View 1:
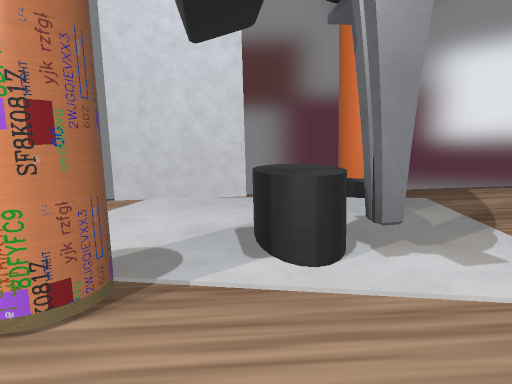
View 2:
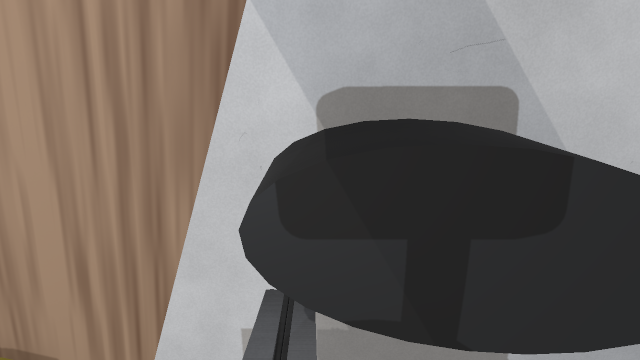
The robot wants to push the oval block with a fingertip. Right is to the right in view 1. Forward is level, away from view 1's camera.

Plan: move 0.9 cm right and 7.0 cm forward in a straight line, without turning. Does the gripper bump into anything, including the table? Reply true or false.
false
